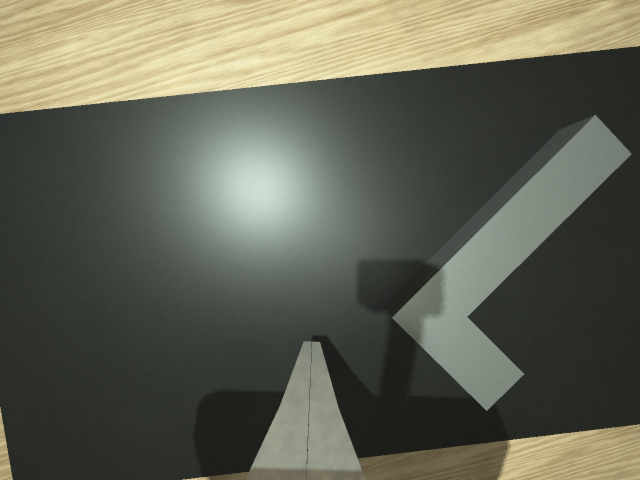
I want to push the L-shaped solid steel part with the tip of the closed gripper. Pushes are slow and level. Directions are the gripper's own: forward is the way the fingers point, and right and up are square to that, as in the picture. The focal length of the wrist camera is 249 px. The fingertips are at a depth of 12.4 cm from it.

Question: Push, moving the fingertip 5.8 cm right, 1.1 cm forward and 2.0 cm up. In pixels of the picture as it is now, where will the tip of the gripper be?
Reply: (430, 304)

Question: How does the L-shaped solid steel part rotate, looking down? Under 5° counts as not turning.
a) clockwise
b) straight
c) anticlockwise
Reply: b

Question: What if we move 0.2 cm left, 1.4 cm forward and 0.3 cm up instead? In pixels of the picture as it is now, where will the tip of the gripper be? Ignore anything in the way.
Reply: (309, 318)

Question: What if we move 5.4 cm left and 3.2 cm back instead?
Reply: (169, 412)
